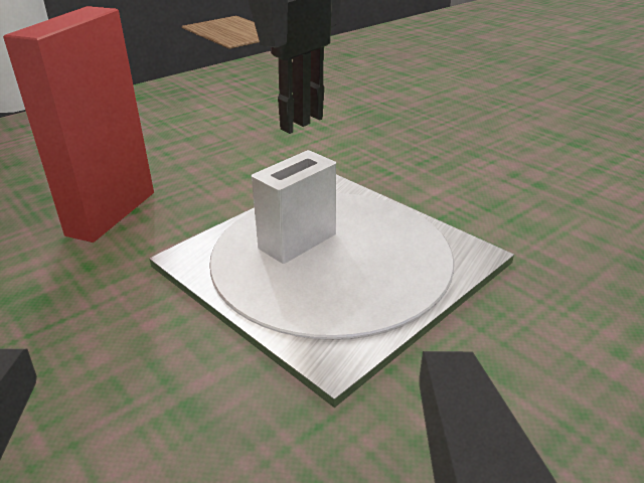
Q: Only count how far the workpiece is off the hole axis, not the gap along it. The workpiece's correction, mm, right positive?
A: -3.6 mm
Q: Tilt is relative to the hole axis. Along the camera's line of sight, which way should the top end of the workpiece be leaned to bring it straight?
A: Away from the camera
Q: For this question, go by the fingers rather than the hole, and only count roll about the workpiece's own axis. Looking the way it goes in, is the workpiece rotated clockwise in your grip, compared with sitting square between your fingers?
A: Yes
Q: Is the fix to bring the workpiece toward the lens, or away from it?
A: Toward the lens, 8.1 mm.
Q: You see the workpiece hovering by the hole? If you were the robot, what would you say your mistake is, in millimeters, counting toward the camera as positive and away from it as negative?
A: -8.1 mm
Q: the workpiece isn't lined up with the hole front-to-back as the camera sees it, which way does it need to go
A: forward, toward the camera
